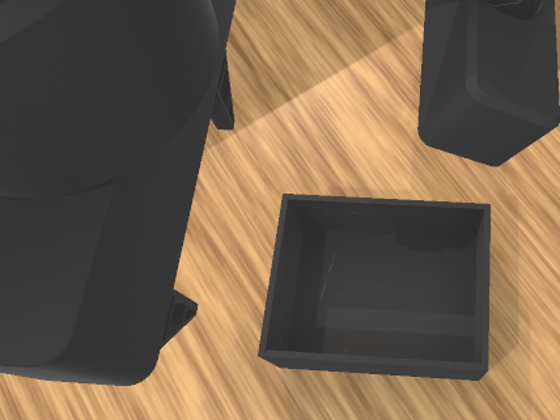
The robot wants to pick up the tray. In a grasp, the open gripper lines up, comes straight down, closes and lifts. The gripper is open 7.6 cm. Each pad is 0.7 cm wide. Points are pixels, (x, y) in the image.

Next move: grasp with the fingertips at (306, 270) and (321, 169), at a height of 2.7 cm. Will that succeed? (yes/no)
yes
